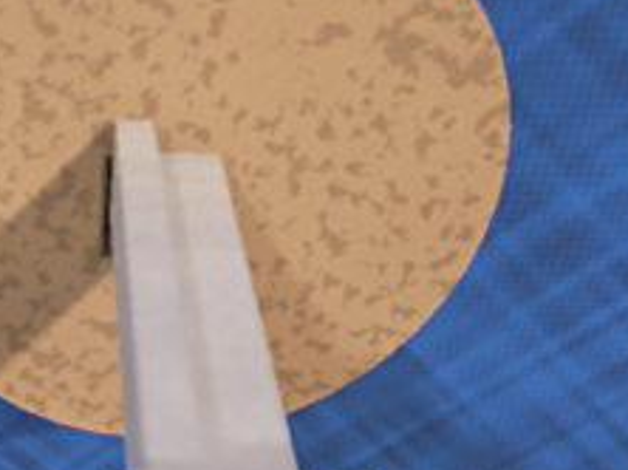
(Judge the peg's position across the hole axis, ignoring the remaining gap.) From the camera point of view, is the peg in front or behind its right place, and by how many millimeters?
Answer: In front, 5.7 mm
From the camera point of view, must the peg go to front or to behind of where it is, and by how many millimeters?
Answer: To behind, 5.7 mm
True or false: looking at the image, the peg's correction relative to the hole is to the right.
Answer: False
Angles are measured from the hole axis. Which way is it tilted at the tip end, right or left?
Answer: right
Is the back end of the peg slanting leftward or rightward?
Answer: It slants leftward.
